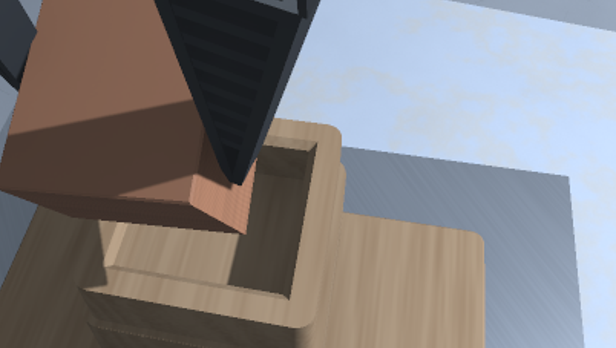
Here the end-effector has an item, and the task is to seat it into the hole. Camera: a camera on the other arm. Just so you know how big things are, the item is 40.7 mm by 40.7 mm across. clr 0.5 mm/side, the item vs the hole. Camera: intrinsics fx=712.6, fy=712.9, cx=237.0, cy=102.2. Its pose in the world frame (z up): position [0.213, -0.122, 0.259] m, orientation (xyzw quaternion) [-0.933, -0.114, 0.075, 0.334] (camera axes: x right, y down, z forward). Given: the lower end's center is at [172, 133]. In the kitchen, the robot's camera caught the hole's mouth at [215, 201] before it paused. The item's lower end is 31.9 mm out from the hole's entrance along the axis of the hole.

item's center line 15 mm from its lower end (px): [141, 110]
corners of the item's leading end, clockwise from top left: [112, 49], [271, 49], [244, 232], [75, 216]
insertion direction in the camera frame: [0.06, 0.64, 0.77]
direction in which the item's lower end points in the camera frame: [0.34, 0.34, 0.88]
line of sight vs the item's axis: 31 degrees
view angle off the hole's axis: 32 degrees
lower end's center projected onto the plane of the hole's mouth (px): [189, 210]

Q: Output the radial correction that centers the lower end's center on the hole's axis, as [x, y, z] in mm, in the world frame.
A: [5.7, 4.0, 0.0]

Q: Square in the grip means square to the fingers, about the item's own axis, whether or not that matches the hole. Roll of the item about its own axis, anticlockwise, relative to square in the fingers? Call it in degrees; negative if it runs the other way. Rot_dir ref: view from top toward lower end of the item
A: 17

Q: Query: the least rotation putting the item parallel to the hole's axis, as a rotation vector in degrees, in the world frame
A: [-21, 11, 0]

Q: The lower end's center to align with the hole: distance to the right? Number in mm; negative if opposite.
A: 6.9

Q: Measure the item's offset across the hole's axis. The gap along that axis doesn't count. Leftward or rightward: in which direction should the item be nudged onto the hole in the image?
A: Rightward

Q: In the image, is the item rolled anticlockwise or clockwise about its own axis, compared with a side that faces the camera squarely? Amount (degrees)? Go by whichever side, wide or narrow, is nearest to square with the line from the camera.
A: 30 degrees anticlockwise

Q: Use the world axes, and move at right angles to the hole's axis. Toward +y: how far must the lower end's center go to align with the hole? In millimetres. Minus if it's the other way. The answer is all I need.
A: 4.0

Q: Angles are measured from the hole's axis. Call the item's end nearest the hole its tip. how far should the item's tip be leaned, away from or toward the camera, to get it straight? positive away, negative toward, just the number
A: -15°

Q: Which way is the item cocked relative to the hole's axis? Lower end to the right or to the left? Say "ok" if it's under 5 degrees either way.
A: right

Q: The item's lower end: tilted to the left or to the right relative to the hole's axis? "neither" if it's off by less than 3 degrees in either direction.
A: right
